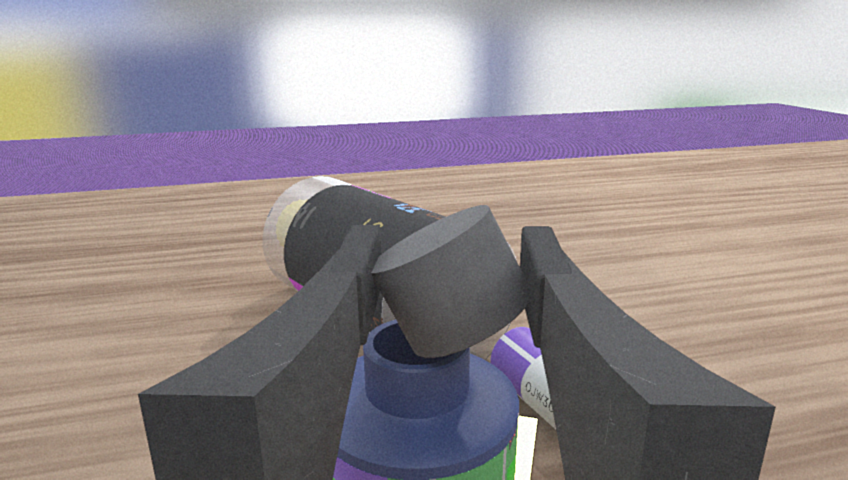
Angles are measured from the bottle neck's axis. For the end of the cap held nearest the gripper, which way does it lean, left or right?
left

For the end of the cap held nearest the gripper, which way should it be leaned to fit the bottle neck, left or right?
right

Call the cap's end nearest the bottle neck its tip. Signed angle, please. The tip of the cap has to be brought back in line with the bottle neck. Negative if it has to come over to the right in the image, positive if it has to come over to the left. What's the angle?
28°

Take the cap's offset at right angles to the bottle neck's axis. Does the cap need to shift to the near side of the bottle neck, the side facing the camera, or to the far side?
far

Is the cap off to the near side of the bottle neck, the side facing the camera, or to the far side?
near

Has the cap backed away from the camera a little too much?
No

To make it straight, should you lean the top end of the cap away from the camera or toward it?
toward

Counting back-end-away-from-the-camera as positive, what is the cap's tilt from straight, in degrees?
8 degrees

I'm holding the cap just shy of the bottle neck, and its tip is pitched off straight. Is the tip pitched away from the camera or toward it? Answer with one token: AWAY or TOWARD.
TOWARD

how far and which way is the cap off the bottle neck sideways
12.9 mm right

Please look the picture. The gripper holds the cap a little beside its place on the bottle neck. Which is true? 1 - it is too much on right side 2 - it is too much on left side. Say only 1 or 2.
1

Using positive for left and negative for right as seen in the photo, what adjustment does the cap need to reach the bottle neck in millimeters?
+12.9 mm
